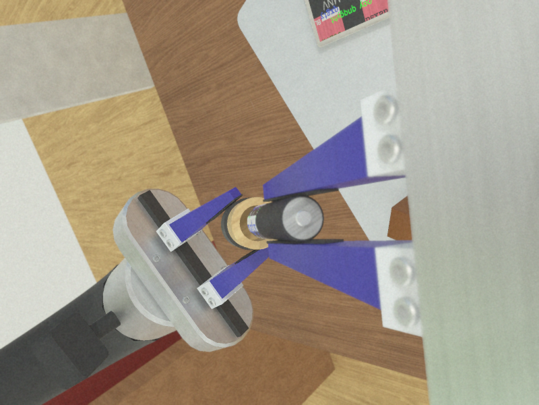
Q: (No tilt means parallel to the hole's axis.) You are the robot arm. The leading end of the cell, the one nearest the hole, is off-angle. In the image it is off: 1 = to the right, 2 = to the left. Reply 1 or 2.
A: 2

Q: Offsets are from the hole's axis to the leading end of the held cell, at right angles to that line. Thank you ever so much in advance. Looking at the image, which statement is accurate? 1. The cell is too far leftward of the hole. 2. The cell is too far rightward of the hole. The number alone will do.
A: 1
